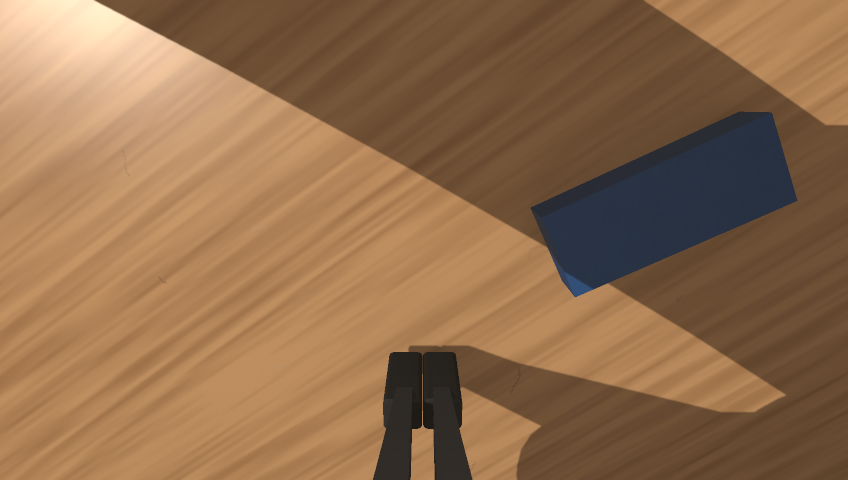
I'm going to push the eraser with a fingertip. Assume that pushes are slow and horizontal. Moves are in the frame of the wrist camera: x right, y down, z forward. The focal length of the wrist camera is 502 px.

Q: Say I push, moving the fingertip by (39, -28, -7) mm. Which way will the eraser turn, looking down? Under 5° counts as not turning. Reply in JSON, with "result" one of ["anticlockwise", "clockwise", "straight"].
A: {"result": "straight"}
